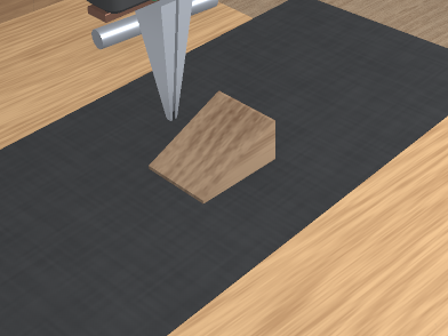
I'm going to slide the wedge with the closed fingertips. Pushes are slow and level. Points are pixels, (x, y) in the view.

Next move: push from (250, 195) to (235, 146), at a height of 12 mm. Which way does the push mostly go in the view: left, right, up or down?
up

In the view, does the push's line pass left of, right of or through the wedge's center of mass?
Right of it

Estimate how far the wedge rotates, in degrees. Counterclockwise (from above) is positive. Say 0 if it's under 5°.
12
